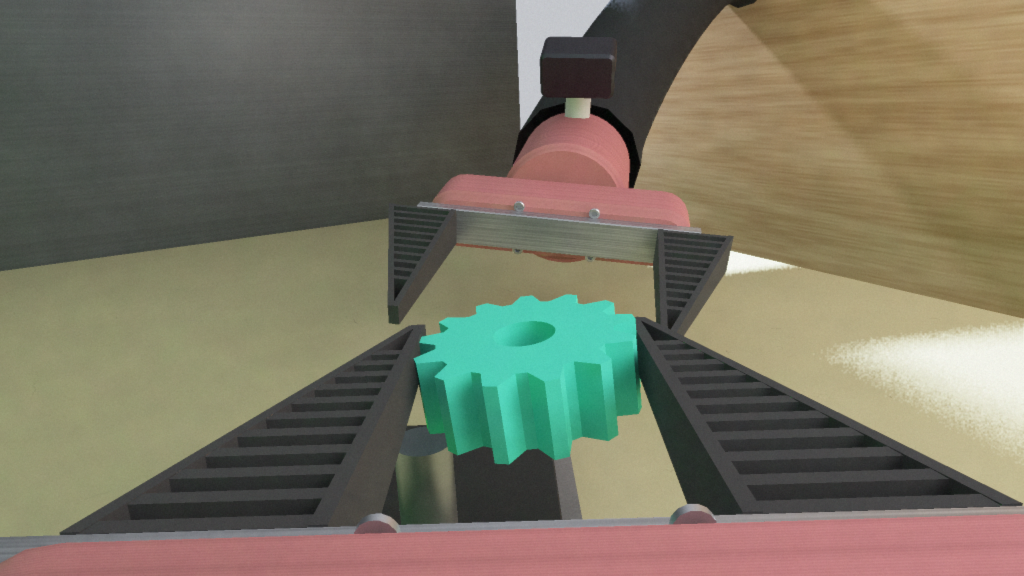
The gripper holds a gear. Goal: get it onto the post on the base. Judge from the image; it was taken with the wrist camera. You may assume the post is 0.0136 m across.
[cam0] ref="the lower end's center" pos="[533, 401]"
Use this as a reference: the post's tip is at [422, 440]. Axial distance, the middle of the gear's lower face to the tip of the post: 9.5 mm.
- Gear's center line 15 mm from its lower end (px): [525, 340]
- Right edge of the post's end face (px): [451, 438]
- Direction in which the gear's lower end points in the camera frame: [0.13, 0.94, 0.30]
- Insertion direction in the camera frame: [0.04, 0.96, 0.28]
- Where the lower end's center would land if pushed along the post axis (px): [534, 438]
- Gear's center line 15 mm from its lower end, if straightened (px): [531, 339]

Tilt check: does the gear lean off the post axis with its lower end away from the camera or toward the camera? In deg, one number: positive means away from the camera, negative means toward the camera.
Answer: 1.3

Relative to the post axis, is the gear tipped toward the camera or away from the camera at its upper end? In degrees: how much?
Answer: Toward, 1.3°

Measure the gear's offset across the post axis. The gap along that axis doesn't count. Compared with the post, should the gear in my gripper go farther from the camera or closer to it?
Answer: It should go farther from the camera.

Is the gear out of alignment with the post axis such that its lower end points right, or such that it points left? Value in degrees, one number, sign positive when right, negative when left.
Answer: 5.4

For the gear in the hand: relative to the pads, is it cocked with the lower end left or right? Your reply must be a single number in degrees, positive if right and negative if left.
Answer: 5.3
